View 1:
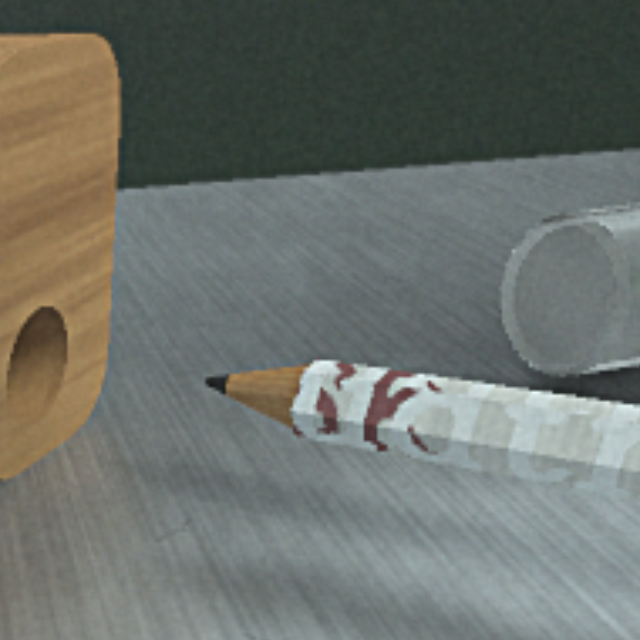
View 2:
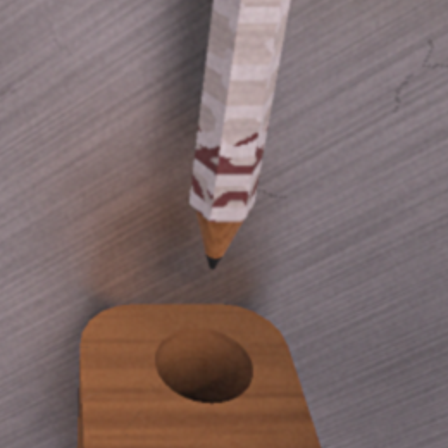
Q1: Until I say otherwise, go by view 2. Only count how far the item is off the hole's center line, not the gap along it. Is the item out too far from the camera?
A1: No
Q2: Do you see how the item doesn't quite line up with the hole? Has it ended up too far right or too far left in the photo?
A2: It's ended up too far left.
